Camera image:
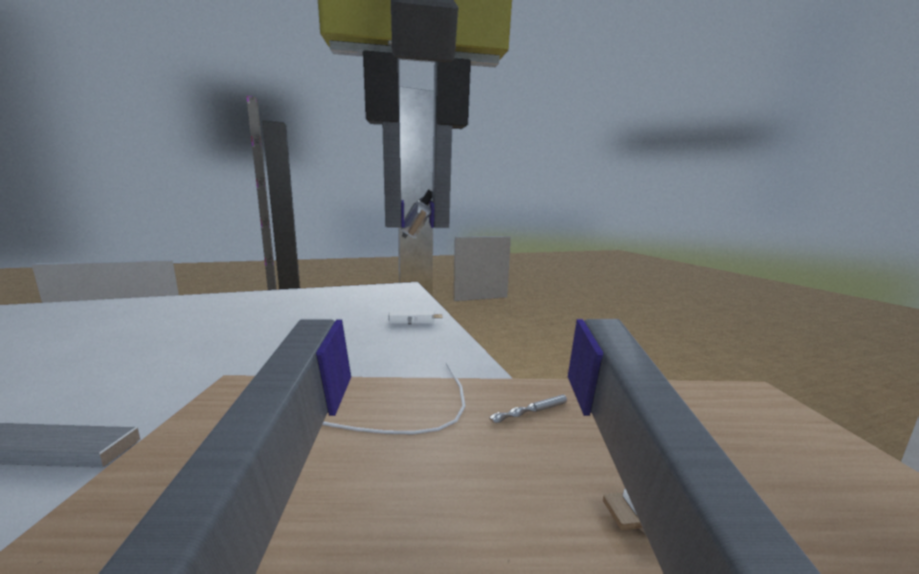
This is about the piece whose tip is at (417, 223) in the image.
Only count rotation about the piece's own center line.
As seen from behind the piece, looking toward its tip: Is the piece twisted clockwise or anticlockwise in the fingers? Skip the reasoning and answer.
Anticlockwise

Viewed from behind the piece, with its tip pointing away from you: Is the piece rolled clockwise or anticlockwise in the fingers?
Anticlockwise

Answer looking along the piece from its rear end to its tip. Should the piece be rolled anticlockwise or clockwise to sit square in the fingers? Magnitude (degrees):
31 degrees clockwise
